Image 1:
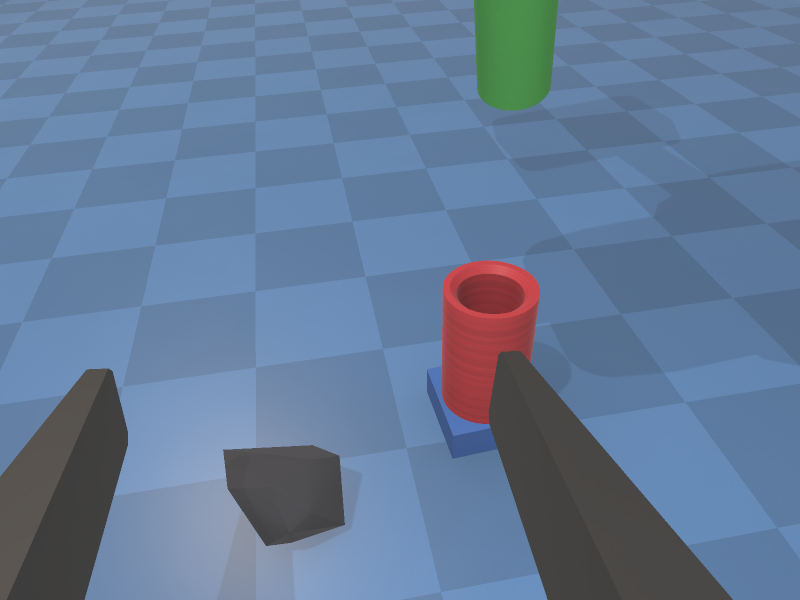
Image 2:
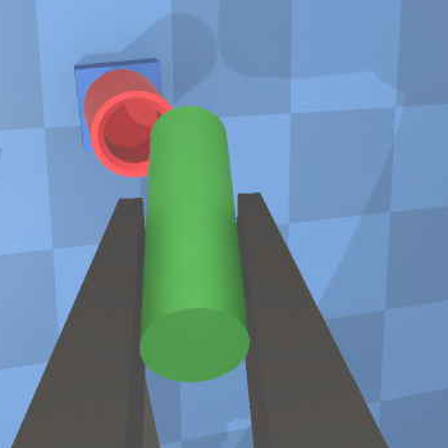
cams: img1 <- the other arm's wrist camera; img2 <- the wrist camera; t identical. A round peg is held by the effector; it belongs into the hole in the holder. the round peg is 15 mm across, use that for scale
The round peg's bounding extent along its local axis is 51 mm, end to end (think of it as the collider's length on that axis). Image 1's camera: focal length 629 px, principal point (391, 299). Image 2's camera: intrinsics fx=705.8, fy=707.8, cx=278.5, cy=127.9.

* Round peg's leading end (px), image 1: (513, 84)
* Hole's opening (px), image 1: (491, 287)
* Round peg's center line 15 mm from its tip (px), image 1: (515, 20)
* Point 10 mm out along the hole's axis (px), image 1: (493, 252)
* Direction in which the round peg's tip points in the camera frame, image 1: [0.15, 0.51, 0.85]
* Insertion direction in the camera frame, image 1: [0.04, 0.79, 0.62]
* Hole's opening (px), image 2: (136, 134)
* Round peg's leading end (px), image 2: (188, 138)
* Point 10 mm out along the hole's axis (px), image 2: (141, 144)
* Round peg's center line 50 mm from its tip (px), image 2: (195, 339)
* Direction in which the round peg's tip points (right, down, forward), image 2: [-0.12, -0.54, 0.83]
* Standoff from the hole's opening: 44 mm
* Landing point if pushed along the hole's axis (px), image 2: (155, 96)
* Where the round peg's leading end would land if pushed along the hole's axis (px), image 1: (499, 262)
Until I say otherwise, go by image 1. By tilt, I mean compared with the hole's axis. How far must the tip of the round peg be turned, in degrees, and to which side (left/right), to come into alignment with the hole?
3 degrees, left
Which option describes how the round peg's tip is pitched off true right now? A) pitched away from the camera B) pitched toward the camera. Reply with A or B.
A
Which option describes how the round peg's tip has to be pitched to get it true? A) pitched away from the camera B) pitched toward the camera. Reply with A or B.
B
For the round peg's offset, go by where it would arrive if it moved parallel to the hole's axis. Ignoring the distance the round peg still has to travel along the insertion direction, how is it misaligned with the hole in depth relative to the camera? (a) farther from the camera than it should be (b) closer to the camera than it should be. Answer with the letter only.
a
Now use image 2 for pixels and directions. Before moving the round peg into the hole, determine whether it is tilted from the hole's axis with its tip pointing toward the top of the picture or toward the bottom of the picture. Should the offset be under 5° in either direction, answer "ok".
Up
